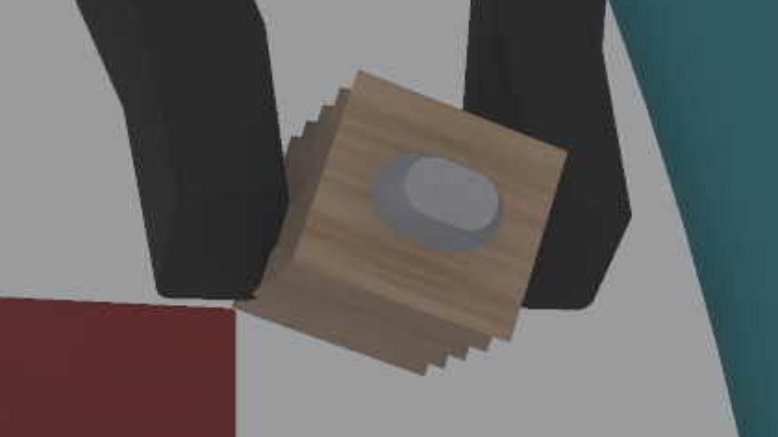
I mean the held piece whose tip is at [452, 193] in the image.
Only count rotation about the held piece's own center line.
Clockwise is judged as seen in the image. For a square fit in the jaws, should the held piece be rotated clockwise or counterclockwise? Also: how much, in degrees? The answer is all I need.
18° counterclockwise
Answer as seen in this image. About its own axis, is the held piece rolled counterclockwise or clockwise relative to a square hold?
clockwise
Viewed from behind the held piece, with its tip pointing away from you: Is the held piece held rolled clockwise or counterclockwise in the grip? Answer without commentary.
counterclockwise
